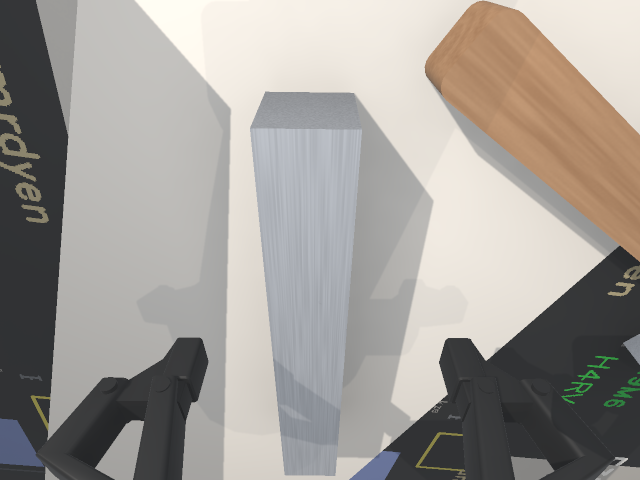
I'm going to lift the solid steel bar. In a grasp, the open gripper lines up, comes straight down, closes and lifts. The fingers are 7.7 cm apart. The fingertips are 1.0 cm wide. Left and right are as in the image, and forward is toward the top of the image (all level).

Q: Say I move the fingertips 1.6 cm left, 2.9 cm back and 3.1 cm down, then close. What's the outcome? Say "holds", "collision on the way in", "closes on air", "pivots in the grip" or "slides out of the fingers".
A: holds

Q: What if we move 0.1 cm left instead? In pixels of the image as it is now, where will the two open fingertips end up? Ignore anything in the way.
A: (203, 349) and (438, 350)
